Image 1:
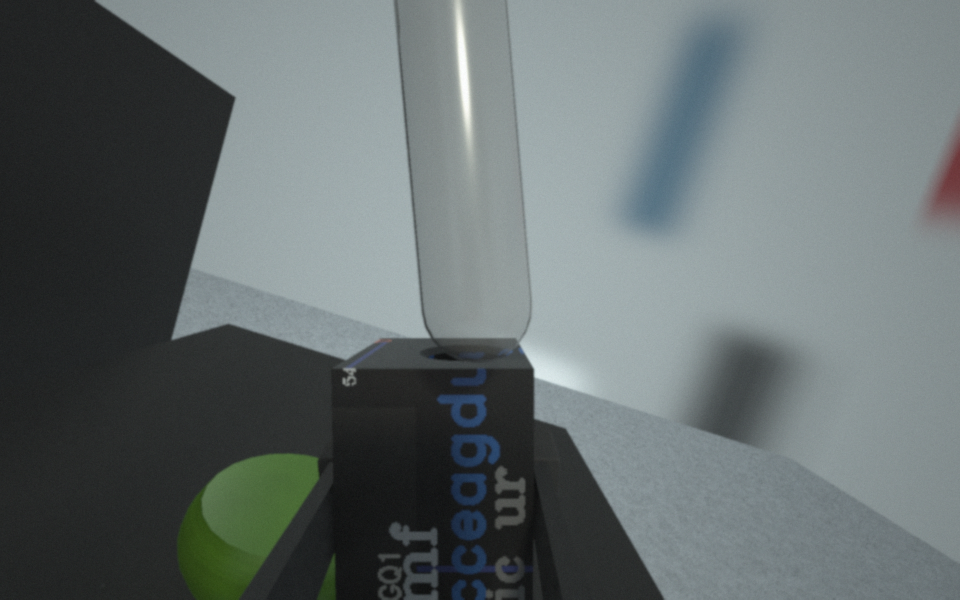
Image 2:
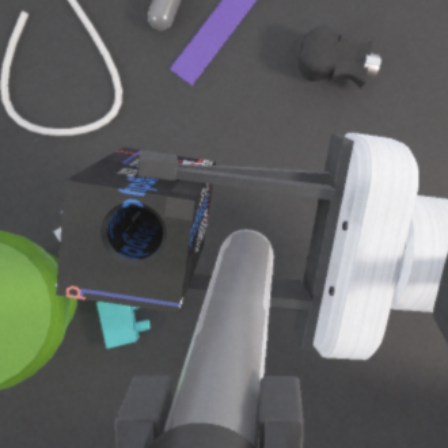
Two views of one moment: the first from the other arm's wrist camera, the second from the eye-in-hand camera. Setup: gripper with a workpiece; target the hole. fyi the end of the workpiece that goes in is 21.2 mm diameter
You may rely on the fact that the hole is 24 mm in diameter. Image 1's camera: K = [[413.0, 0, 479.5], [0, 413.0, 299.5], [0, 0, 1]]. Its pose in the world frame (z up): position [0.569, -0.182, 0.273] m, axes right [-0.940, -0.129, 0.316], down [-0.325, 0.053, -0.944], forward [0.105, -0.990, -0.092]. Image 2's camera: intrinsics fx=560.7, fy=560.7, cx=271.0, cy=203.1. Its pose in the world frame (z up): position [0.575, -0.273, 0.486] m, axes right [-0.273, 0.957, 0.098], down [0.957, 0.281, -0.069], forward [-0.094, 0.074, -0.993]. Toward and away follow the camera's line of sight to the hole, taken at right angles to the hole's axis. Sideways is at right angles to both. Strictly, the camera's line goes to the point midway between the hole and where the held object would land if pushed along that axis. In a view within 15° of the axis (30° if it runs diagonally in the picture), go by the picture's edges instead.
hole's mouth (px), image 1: [464, 352]
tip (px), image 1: [481, 360]
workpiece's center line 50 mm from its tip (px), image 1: [458, 98]
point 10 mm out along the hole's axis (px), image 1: [464, 319]
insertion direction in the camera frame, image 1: [0.00, 1.00, 0.05]
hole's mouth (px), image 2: [133, 234]
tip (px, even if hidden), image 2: [248, 246]
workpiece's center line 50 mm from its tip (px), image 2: [236, 305]
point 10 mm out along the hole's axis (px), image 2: [128, 241]
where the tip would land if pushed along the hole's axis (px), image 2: [249, 240]
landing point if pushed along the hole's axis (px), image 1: [481, 397]
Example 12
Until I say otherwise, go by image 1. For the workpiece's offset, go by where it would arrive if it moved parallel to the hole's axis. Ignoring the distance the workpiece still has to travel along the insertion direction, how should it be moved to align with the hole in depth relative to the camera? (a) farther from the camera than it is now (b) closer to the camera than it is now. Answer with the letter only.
a
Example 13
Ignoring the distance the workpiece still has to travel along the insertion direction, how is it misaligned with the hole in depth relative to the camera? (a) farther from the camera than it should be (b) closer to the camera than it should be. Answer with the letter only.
b
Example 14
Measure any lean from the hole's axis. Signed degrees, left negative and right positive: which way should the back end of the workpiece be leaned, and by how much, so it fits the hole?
+5°
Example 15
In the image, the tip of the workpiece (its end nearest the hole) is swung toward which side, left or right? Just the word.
right
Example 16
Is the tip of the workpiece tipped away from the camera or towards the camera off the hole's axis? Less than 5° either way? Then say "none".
none
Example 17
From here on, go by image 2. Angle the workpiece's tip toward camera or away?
away
